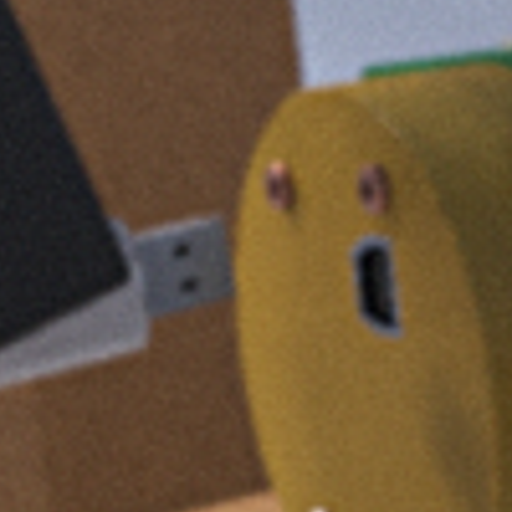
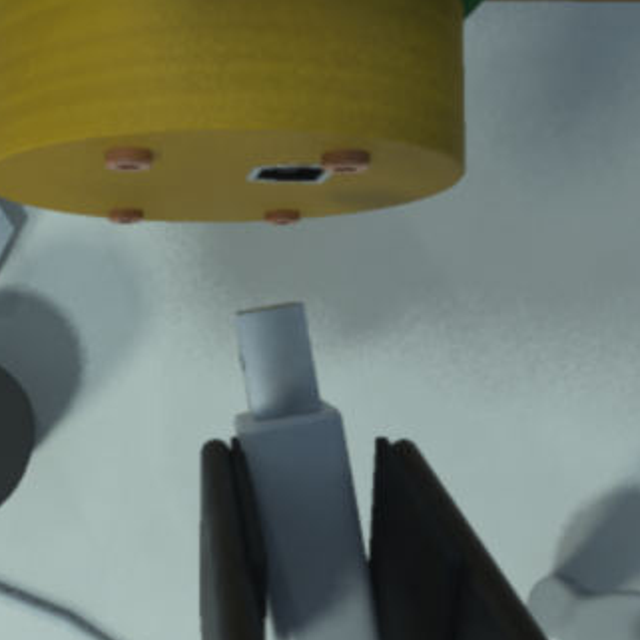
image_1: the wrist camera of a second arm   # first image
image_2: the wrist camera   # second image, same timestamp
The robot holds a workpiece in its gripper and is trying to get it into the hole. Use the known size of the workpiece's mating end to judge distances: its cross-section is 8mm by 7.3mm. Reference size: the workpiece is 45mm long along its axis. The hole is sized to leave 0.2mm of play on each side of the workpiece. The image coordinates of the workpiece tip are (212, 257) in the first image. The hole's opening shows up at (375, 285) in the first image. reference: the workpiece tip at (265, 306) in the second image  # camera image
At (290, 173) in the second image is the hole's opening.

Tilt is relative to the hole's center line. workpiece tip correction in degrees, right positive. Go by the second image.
10

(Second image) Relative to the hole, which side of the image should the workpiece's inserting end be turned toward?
Right

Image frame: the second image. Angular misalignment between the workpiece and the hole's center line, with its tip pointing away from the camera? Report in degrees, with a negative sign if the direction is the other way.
-5

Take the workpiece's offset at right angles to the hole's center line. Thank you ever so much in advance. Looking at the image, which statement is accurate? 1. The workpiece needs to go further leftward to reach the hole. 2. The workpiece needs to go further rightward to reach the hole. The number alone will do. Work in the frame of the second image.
2

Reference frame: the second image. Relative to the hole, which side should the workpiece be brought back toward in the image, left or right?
Right

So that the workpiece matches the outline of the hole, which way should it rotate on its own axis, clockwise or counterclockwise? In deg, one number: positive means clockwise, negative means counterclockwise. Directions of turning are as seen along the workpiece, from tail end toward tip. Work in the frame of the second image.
+3

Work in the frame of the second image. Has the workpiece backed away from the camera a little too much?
No

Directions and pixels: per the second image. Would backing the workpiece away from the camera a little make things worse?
No
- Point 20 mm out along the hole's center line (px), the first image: (198, 316)
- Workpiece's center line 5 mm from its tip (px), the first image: (171, 268)
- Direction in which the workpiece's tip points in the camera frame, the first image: [0.79, -0.18, 0.59]
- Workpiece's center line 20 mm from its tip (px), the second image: (296, 482)
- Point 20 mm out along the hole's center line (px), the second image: (291, 342)
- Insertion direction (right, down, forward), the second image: [0.00, -1.00, 0.05]
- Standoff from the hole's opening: 16.1 mm
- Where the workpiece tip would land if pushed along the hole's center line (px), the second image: (264, 164)
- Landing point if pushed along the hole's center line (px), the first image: (352, 234)
